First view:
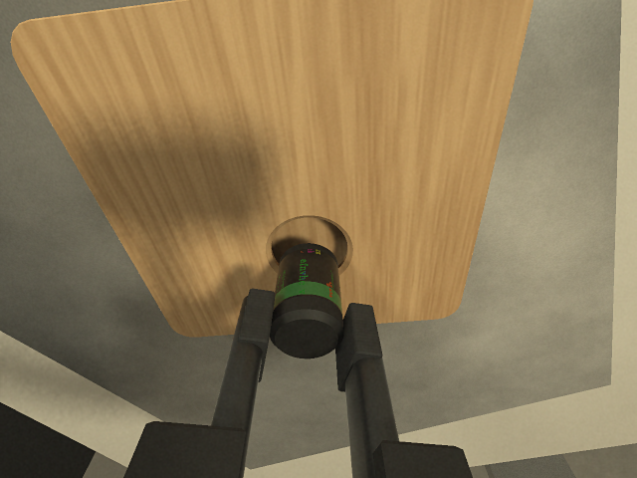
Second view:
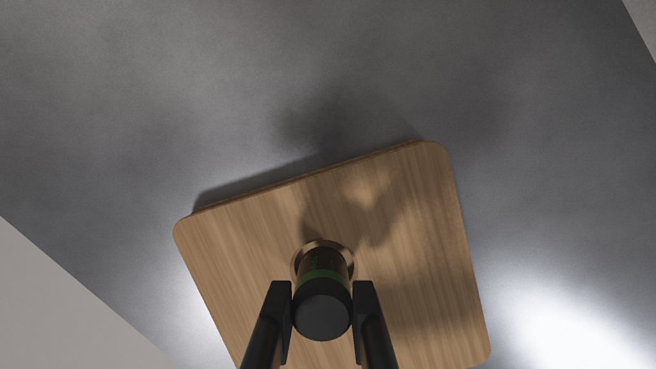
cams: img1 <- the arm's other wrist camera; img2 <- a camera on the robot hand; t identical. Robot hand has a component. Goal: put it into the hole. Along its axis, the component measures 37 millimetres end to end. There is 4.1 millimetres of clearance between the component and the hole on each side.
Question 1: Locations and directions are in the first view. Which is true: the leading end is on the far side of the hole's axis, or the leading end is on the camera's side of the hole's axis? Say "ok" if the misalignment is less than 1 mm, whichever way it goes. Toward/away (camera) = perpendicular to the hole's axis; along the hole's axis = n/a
Far side

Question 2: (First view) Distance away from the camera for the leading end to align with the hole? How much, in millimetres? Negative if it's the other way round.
-3.6

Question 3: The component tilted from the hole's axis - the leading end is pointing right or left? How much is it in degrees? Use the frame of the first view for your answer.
0 degrees

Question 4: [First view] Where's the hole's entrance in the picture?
(309, 252)

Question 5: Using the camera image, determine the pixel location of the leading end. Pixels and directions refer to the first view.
(308, 263)

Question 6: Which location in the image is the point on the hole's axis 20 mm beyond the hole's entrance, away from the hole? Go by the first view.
(308, 287)

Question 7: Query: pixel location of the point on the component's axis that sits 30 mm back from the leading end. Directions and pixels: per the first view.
(307, 321)

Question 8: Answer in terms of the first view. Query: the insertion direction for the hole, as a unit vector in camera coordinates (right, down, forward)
[-0.01, -0.58, 0.81]

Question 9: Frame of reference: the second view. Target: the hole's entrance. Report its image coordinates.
(324, 269)

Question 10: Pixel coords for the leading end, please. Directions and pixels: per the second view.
(323, 265)

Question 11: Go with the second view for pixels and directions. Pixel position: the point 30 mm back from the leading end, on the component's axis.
(322, 305)

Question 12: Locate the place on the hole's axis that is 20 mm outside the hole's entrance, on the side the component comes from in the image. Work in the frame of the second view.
(323, 293)

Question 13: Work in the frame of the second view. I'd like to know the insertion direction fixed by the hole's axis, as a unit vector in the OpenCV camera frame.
[0.00, -0.22, 0.98]

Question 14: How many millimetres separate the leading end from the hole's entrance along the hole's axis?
2.6 mm

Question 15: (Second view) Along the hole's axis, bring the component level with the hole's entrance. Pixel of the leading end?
(323, 263)

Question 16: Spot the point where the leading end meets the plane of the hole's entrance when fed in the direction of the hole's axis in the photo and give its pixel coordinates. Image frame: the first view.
(308, 259)
